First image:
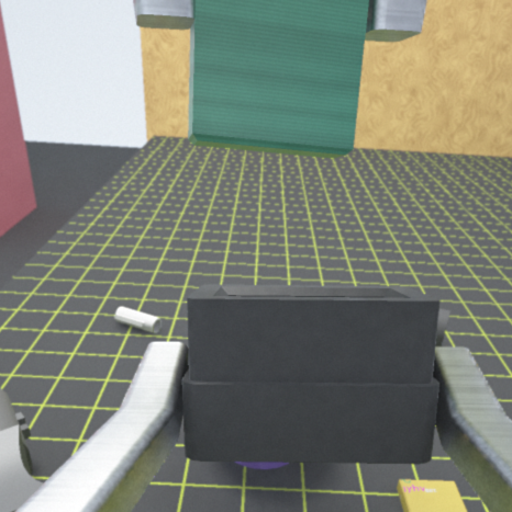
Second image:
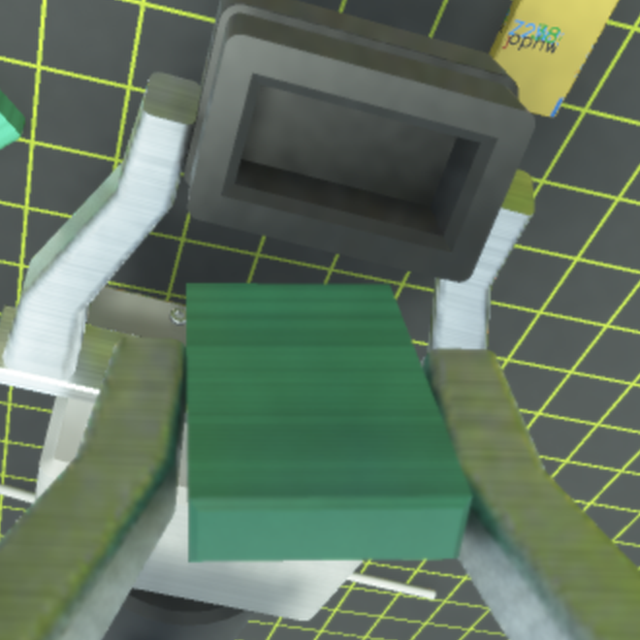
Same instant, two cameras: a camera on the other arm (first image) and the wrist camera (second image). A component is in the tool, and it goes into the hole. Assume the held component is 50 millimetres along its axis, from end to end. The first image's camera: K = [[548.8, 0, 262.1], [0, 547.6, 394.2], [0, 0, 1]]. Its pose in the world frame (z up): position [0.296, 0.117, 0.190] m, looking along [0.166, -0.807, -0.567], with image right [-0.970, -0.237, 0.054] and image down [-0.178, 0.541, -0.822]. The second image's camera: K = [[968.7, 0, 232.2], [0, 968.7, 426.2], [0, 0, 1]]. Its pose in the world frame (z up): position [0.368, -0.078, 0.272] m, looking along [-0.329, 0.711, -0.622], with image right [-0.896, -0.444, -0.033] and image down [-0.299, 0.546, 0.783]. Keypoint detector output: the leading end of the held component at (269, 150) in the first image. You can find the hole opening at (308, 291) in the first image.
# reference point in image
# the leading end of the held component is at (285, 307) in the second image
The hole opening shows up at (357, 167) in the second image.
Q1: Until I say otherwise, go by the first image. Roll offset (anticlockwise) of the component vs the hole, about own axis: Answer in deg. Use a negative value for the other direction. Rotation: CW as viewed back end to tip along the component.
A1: 13

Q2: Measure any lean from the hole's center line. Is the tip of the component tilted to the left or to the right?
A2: The tip is tilted to the left.

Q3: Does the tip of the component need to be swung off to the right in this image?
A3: Yes.

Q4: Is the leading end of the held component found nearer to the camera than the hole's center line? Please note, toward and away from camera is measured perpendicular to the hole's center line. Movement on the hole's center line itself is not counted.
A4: Yes

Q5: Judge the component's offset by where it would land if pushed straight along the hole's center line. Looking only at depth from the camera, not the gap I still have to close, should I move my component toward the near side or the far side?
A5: Toward the far side.

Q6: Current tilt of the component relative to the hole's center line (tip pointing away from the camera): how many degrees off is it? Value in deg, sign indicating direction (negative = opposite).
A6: 1
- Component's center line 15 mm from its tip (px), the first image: (275, 58)
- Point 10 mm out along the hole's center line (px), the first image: (310, 245)
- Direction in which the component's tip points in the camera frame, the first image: [-0.06, 0.95, 0.30]
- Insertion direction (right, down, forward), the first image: [-0.01, 0.96, 0.29]
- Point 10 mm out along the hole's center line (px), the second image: (363, 188)
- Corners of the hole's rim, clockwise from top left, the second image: (260, 87), (483, 146), (445, 240), (234, 187)
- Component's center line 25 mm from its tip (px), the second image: (303, 401)
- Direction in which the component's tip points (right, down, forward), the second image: [-0.04, -0.57, 0.82]
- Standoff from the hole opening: 27 mm
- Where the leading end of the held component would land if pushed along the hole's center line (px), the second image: (279, 235)
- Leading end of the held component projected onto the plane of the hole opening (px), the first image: (268, 299)

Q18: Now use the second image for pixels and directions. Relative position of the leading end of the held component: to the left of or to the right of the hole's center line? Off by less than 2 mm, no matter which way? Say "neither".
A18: Left
